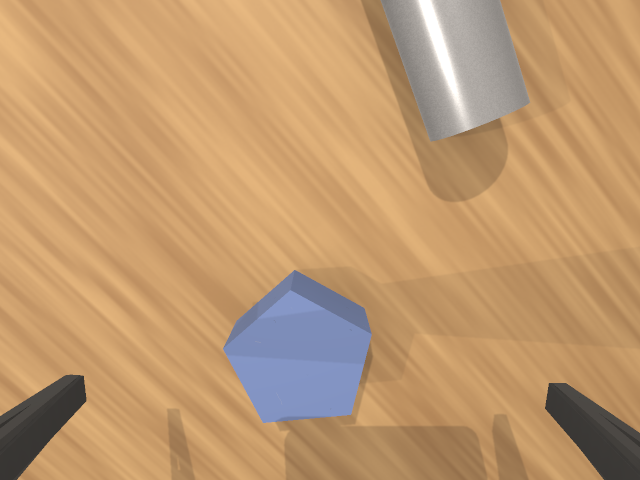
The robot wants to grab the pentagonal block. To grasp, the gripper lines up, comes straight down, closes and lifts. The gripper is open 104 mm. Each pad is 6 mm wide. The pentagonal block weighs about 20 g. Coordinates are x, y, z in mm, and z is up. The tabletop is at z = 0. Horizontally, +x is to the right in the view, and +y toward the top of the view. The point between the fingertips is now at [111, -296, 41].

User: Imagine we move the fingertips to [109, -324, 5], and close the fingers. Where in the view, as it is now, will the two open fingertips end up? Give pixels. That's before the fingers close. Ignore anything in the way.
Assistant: [149, 403] and [469, 408]

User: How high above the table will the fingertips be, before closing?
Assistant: 5 mm

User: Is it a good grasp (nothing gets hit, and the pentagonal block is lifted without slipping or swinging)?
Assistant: No

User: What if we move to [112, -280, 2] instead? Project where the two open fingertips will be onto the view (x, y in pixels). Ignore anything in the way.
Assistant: [153, 270] and [488, 276]
